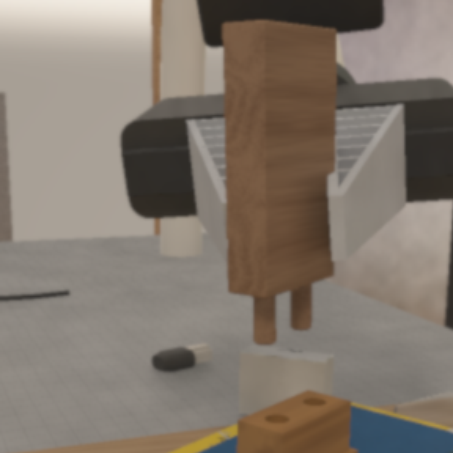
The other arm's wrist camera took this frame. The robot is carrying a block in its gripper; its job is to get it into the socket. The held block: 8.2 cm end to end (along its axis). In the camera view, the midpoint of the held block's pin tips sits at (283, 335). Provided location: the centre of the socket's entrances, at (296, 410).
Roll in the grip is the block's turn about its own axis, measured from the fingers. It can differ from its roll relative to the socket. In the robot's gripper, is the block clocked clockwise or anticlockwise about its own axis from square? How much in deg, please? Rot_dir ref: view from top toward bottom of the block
Clockwise, 30°
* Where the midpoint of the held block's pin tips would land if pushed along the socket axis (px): (281, 406)
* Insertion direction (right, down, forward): [-0.02, 0.97, 0.24]

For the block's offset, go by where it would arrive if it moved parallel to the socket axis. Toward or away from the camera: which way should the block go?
Toward the camera
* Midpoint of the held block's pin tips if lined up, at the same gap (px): (298, 338)
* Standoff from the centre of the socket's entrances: 21.1 mm
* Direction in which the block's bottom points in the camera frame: [0.00, 0.97, 0.24]
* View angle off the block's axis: 74°
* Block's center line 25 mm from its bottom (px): (283, 247)
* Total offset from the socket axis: 5.0 mm
